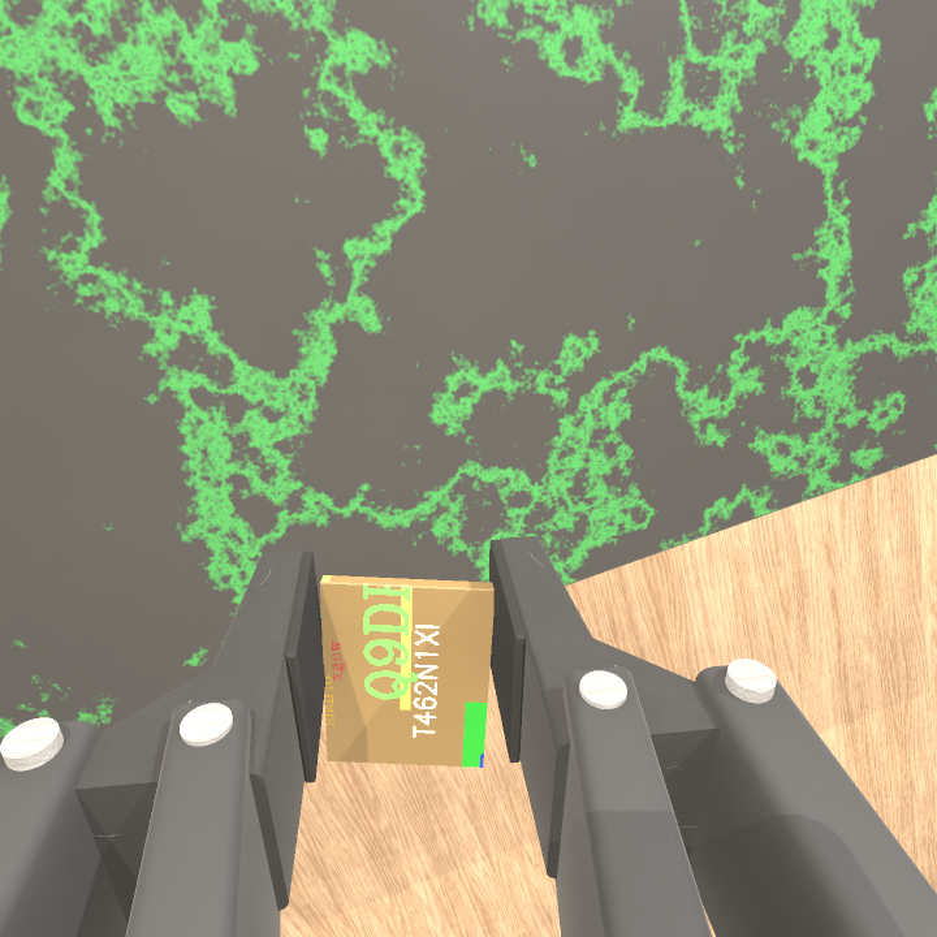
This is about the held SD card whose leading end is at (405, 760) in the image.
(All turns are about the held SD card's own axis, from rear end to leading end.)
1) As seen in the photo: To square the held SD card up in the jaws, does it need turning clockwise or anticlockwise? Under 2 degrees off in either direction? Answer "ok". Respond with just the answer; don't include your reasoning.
Anticlockwise
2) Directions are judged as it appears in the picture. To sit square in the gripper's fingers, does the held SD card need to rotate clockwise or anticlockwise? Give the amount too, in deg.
Anticlockwise, 7 degrees
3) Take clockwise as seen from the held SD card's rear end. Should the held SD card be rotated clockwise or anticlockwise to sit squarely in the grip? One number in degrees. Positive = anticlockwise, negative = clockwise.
7
